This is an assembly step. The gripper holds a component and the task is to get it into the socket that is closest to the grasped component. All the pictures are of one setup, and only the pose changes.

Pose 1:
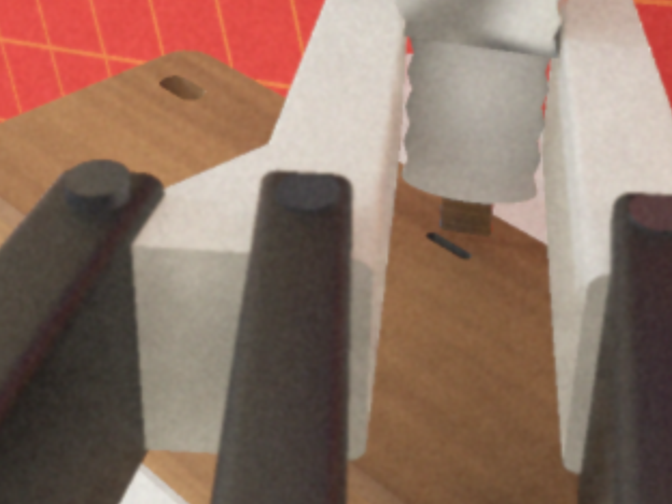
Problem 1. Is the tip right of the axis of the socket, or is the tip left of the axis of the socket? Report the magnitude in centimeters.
0.17 cm right

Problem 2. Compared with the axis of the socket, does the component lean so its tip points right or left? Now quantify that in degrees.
0.0°

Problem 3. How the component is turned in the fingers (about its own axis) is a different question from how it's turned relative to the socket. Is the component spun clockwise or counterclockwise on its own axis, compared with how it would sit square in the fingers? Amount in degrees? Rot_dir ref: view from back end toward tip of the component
9.1° clockwise

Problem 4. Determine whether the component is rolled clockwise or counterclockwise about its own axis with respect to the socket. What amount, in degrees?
30.4° counterclockwise

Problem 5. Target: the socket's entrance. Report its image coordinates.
(448, 245)

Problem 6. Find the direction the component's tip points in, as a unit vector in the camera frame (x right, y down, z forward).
[-0.08, 0.89, 0.45]

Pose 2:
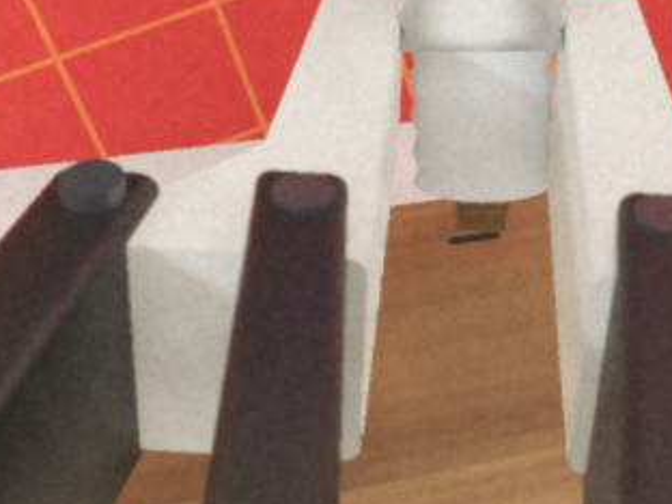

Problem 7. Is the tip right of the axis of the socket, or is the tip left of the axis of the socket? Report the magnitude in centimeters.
0.07 cm right

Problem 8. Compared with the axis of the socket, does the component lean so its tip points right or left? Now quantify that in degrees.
3.9° right

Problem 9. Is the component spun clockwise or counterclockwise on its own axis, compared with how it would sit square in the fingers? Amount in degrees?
0.1° counterclockwise

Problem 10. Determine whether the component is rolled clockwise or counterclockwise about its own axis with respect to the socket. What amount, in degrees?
18.6° clockwise

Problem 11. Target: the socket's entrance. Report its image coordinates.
(474, 238)

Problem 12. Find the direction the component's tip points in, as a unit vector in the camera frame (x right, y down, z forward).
[-0.01, 0.88, 0.48]

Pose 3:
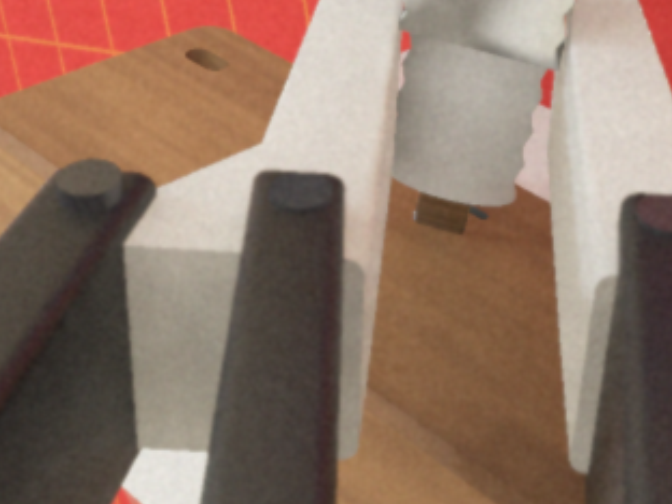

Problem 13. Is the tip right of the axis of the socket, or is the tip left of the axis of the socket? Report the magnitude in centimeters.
0.29 cm left

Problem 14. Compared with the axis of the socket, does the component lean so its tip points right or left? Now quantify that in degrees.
5.7° left

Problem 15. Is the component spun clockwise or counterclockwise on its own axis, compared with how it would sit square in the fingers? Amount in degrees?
9.5° clockwise

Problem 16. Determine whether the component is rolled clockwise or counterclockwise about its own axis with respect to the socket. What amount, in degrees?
30.3° counterclockwise

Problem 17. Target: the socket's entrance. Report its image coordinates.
(466, 206)

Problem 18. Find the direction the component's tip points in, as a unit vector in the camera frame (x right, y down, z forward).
[-0.20, 0.86, 0.47]

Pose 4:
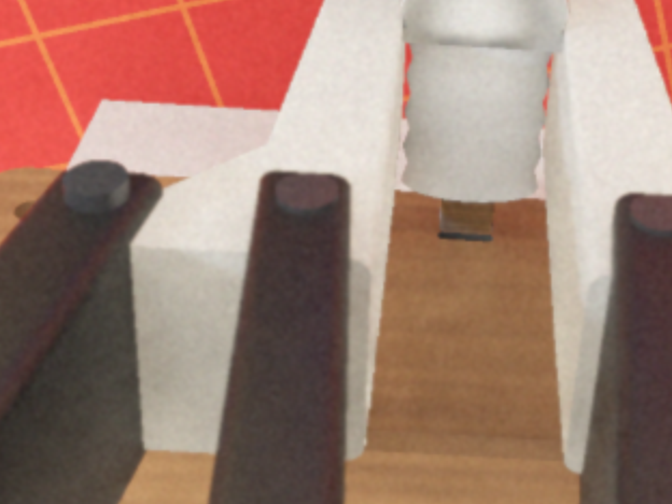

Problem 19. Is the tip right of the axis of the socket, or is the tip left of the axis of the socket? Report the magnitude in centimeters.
0.00 cm

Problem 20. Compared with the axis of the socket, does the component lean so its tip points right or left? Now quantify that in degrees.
0.0°

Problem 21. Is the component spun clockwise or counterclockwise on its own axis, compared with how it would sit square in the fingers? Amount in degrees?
0.0°

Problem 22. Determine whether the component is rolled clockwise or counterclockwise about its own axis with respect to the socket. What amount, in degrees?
0.0°

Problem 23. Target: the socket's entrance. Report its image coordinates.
(465, 236)

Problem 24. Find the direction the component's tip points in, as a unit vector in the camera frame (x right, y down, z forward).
[-0.08, 0.89, 0.45]

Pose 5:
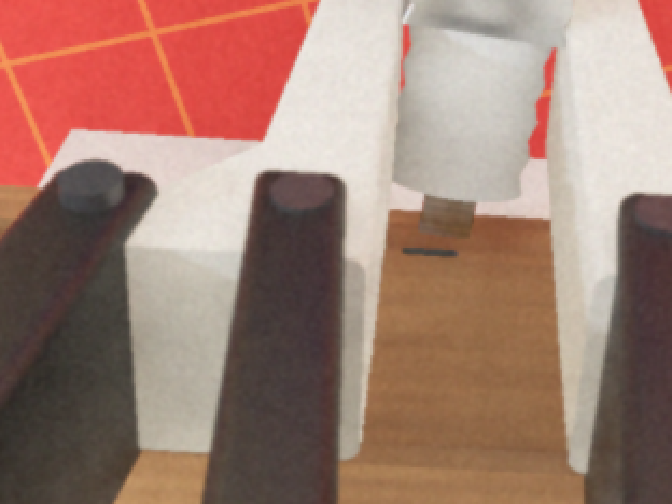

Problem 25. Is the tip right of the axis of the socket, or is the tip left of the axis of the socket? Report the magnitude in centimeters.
0.14 cm right

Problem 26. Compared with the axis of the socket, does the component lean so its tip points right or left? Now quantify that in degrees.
5.7° left

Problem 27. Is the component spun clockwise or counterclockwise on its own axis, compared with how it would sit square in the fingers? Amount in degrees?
0.1° counterclockwise

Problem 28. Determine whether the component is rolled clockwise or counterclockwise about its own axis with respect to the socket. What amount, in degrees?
0.0°

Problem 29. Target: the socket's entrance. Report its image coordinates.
(429, 252)

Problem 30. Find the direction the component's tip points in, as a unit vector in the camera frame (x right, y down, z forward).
[-0.17, 0.92, 0.36]
